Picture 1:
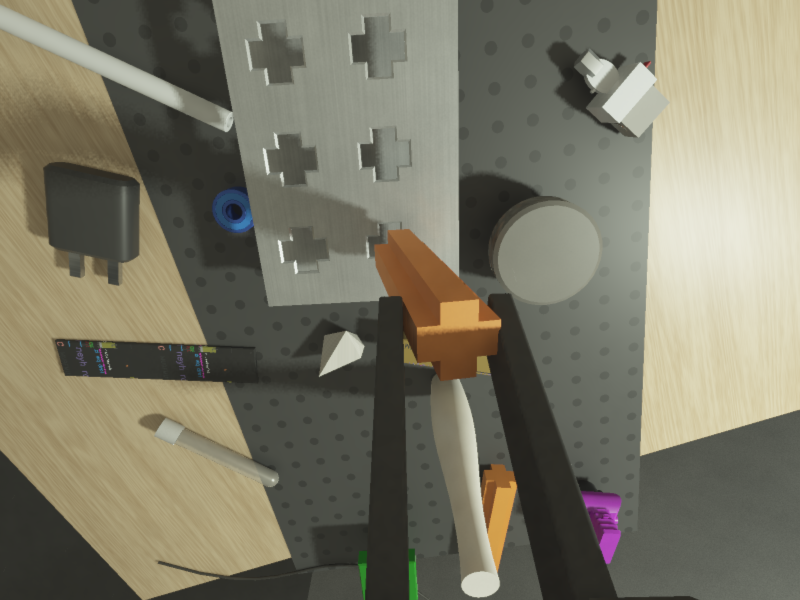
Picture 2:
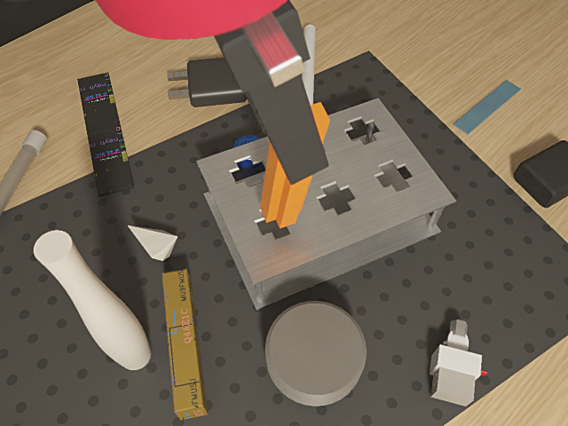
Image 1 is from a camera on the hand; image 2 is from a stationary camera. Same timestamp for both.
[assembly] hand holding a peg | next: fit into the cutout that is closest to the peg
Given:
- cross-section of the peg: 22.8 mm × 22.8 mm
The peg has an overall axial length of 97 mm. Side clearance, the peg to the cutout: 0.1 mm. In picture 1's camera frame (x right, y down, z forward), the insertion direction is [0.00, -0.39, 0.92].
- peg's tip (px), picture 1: (399, 253)
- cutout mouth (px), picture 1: (390, 246)
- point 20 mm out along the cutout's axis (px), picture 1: (390, 257)
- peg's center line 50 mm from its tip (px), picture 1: (421, 286)
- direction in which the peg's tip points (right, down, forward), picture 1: [-0.17, -0.34, 0.93]
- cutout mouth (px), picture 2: (275, 221)
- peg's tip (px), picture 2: (280, 209)
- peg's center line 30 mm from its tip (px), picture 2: (285, 186)
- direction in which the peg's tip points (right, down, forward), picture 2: [-0.11, 0.41, 0.90]
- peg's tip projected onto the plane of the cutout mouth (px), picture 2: (280, 226)
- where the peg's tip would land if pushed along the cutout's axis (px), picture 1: (399, 242)
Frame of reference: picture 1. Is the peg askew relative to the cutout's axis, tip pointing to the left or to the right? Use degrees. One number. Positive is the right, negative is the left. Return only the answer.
-9
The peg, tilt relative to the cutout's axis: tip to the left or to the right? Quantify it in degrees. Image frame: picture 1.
left, 9 degrees
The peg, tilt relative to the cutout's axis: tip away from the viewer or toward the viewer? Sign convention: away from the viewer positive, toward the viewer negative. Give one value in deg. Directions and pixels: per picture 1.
3
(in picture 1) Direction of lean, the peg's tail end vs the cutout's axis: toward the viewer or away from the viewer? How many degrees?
toward, 3 degrees
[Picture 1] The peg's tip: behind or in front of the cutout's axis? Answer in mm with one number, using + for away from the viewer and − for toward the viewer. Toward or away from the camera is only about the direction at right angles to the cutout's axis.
-1.9
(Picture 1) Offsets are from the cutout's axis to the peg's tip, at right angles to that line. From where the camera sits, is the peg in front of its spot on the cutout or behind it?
in front
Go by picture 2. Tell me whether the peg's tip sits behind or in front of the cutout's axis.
in front
